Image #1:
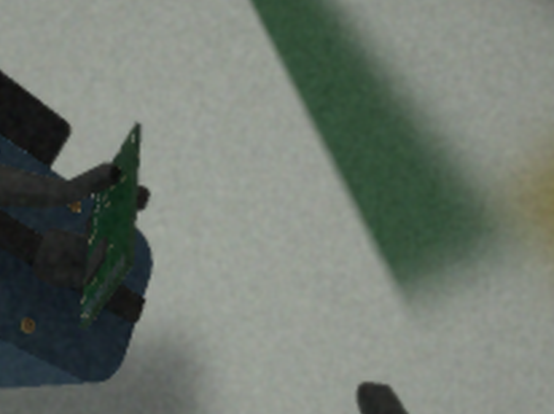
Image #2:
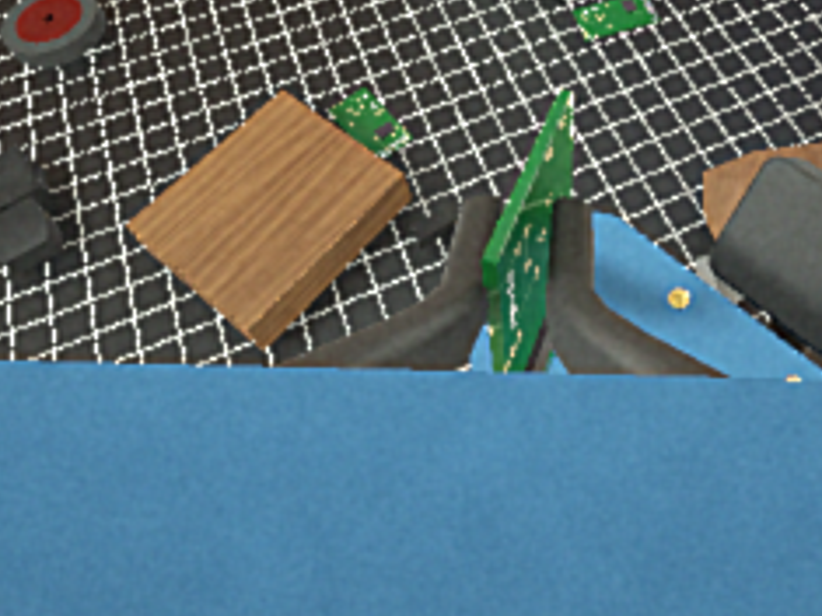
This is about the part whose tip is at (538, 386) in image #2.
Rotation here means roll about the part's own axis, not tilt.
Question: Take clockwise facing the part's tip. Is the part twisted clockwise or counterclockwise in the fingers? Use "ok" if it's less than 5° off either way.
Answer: Counterclockwise

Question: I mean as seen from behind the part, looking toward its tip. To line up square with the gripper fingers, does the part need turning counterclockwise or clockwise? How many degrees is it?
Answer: Counterclockwise, 16°

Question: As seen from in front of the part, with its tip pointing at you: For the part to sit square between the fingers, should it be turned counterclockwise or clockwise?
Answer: Clockwise
